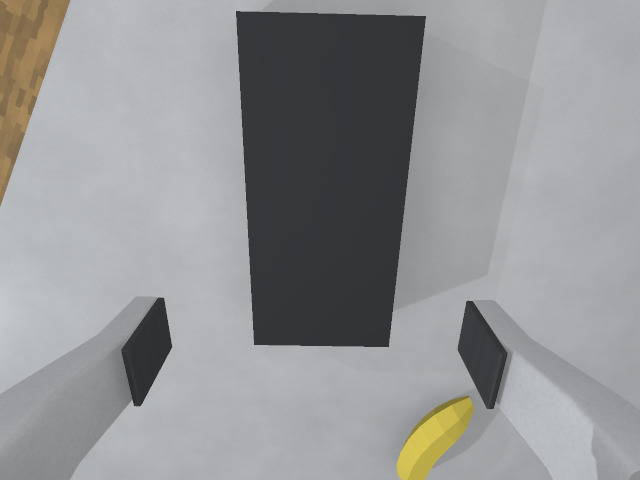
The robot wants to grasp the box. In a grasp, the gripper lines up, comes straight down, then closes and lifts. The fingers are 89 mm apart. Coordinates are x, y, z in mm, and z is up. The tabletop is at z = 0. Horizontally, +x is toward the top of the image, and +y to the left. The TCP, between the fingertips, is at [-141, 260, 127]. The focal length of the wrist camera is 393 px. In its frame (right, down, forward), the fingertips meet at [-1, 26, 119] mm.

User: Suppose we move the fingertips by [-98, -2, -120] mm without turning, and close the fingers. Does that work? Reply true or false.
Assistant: false

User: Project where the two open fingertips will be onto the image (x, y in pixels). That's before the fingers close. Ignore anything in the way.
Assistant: [255, 339] and [385, 340]

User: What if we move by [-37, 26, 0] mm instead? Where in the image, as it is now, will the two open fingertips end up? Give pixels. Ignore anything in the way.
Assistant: [109, 414] and [370, 416]

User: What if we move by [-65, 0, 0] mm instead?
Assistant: [195, 469] and [436, 471]

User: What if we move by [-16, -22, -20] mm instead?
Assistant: [255, 328] and [497, 330]

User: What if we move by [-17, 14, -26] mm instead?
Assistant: [162, 318] and [394, 321]
